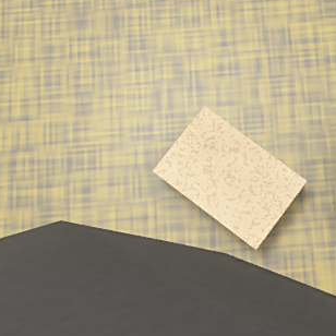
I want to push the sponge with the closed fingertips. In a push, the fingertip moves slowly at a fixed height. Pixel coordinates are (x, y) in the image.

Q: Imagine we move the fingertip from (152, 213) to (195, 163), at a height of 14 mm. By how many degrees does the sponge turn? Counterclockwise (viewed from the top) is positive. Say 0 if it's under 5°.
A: -33
